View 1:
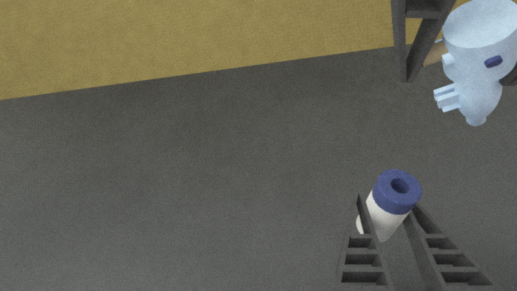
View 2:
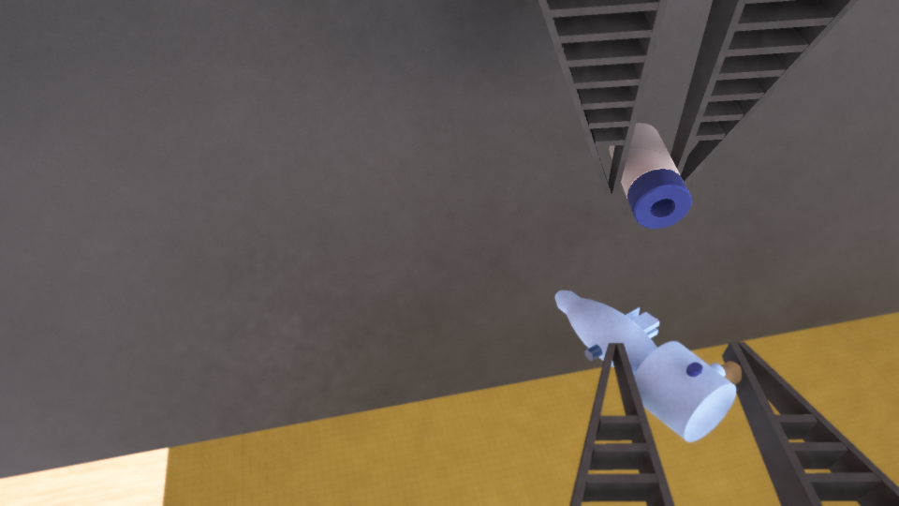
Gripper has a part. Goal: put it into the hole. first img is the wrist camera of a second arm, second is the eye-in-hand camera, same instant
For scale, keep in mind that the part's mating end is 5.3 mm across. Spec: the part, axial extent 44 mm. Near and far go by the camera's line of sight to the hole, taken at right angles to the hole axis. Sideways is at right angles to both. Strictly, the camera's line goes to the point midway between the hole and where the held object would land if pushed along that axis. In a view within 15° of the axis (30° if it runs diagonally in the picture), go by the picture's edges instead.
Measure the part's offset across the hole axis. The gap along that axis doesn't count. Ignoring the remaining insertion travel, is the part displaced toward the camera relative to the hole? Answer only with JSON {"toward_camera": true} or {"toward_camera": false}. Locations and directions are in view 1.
{"toward_camera": false}
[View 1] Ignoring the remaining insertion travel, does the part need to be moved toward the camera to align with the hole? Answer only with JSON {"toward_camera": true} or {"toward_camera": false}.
{"toward_camera": true}
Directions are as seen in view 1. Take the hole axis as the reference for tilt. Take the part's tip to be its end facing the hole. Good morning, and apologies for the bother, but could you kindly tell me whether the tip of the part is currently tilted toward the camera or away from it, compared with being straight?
Away
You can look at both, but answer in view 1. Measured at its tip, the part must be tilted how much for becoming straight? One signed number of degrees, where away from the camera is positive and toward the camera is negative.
-28°
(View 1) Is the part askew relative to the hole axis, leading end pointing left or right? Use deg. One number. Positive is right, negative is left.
16
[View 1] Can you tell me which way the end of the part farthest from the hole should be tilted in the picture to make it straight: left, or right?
Right
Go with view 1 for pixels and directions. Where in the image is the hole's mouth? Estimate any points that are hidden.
[400, 185]
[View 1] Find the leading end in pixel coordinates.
[475, 122]
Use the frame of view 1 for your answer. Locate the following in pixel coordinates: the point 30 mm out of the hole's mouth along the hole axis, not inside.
[443, 118]
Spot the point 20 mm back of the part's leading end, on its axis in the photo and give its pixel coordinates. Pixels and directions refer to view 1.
[477, 86]
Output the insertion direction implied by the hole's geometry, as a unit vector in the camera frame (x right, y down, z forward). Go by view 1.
[0.00, 0.64, 0.77]
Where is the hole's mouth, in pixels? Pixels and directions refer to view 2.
[662, 208]
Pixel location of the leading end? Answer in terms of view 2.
[559, 295]
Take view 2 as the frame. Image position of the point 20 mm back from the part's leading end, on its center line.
[617, 340]
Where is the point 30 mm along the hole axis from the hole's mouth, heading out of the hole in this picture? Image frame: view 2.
[704, 301]
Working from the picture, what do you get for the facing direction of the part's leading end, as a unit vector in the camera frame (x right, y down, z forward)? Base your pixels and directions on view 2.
[-0.50, -0.46, 0.74]
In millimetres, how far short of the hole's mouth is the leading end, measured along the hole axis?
11.8 mm
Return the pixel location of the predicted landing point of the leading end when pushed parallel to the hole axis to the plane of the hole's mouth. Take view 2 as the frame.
[552, 262]
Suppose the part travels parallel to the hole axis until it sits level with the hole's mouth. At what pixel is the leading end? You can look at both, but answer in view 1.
[457, 145]
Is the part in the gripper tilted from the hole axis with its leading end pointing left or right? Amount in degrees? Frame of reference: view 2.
32 degrees left
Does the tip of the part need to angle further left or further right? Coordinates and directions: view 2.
Further right
